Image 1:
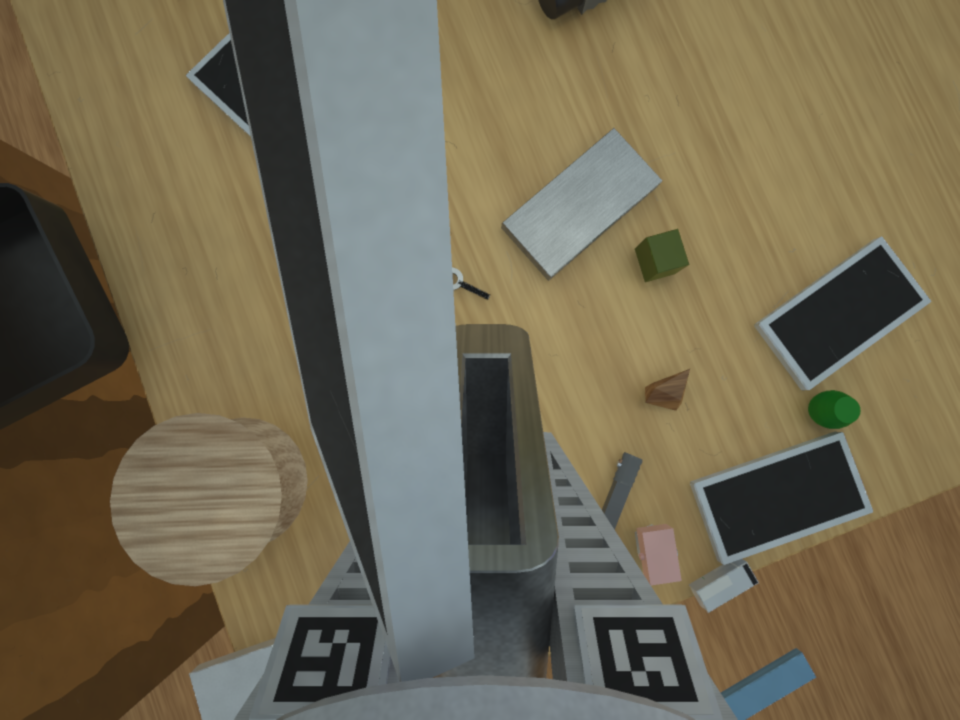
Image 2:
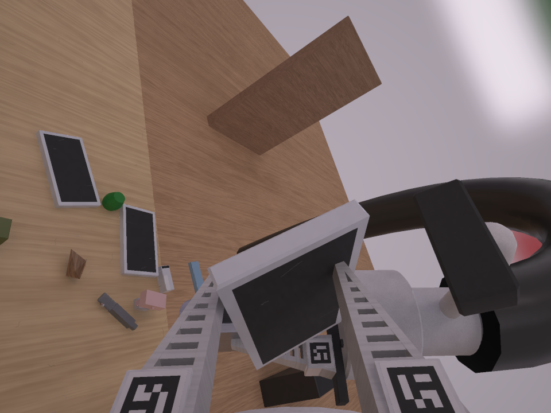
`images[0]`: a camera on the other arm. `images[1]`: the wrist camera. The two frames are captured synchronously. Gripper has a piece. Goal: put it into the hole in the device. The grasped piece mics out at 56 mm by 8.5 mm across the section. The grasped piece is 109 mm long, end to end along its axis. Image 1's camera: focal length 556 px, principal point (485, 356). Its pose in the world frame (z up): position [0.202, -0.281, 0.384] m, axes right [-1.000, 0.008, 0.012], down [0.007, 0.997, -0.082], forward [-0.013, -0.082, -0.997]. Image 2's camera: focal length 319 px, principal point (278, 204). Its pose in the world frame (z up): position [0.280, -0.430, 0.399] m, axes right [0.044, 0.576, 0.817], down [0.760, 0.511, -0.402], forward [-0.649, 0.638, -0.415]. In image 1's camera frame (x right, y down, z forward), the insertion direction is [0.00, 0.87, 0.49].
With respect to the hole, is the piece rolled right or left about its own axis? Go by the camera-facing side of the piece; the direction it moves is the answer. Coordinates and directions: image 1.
Right

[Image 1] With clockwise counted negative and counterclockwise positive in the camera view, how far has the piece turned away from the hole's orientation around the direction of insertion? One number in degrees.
+25.6°

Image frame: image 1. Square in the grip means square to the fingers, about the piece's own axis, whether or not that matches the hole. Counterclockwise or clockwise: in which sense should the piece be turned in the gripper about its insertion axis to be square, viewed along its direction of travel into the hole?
Clockwise

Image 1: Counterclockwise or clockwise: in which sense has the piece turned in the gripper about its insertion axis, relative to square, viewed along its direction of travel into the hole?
Counterclockwise

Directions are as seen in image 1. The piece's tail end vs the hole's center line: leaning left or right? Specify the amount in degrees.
Left, 1.3°

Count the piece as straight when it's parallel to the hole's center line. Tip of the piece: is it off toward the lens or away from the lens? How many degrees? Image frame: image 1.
Toward the lens, 2.4°

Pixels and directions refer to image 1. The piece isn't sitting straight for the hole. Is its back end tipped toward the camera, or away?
Away

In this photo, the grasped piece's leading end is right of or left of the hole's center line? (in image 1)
Left

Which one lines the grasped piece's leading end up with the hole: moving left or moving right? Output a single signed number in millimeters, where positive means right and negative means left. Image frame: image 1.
20.3

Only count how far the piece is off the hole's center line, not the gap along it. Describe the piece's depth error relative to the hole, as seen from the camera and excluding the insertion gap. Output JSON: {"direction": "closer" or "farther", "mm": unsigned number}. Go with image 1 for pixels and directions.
{"direction": "closer", "mm": 24.9}

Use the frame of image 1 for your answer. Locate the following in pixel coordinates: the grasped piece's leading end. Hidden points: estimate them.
(373, 520)

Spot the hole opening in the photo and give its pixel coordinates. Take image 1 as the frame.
(486, 426)

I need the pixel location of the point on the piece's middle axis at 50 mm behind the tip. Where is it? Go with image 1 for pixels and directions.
(319, 181)

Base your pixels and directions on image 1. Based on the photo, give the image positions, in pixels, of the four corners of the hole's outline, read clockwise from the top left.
(465, 355), (508, 355), (521, 541), (453, 541)

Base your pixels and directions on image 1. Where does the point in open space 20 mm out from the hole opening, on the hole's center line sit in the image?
(487, 336)

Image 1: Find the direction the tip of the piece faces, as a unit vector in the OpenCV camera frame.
[0.03, 0.89, 0.45]

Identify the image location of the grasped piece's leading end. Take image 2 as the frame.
(296, 338)

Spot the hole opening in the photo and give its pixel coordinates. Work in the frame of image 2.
(252, 313)

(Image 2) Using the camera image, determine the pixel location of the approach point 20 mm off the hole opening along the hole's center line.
(249, 299)

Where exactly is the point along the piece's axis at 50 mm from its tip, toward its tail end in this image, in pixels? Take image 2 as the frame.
(295, 307)

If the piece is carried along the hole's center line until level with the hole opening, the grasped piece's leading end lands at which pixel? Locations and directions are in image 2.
(296, 340)

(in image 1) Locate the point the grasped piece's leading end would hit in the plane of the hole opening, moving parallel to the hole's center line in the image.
(374, 531)

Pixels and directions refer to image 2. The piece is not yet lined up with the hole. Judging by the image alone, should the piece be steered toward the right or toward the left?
Toward the left

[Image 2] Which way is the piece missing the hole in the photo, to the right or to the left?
It's missing it to the right.
